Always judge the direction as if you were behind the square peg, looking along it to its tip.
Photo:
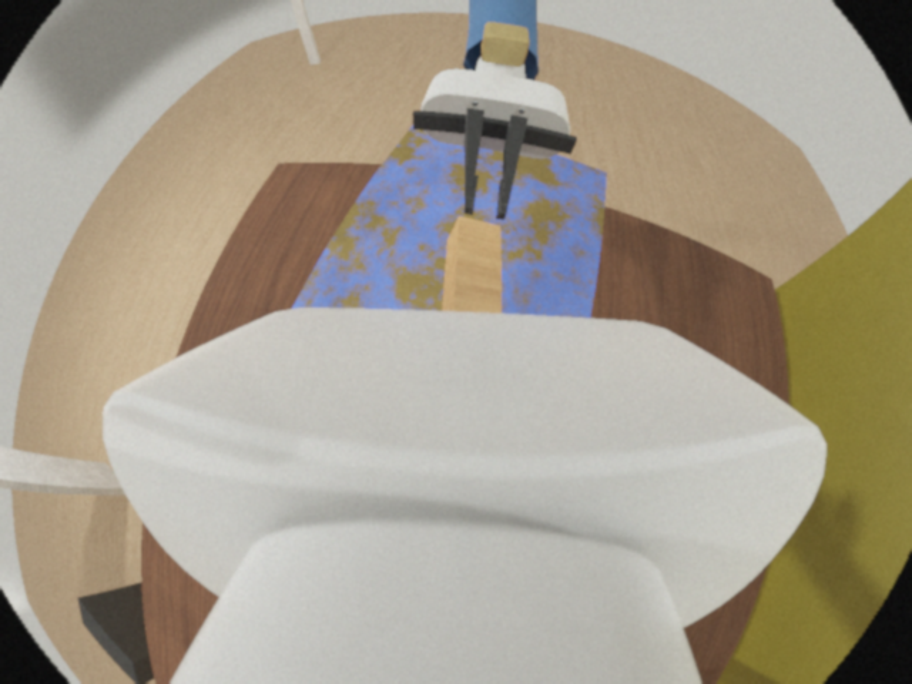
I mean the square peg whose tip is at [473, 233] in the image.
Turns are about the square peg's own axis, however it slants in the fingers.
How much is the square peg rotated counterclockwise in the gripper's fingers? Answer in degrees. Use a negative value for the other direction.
-18.2
